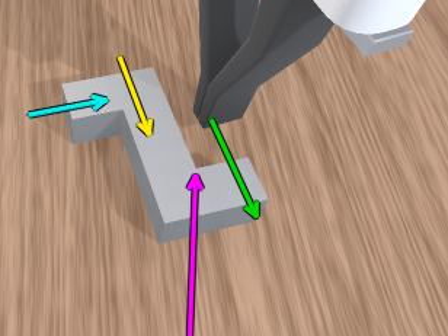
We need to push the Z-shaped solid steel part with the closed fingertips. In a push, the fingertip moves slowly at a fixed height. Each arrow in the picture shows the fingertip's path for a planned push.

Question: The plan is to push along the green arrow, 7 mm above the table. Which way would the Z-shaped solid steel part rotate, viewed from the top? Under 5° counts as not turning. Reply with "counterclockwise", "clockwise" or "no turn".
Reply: clockwise

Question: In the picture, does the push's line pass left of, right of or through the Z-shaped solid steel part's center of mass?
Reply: Right of it

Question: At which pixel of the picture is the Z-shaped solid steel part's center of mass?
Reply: (155, 150)
